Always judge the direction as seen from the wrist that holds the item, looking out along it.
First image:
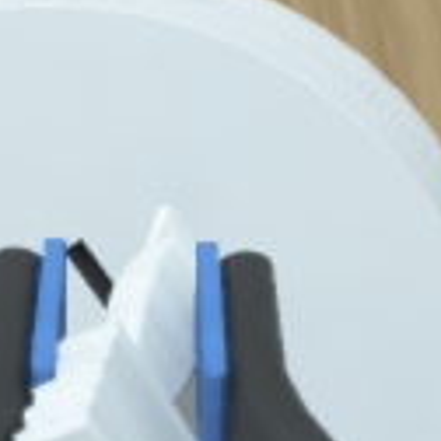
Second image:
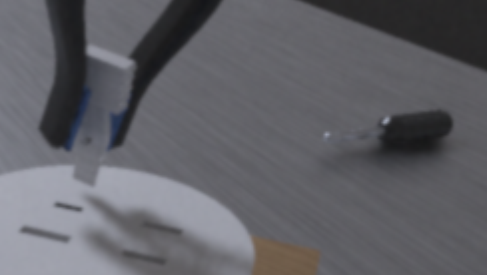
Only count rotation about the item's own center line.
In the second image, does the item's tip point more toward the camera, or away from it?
Away
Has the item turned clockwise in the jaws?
No
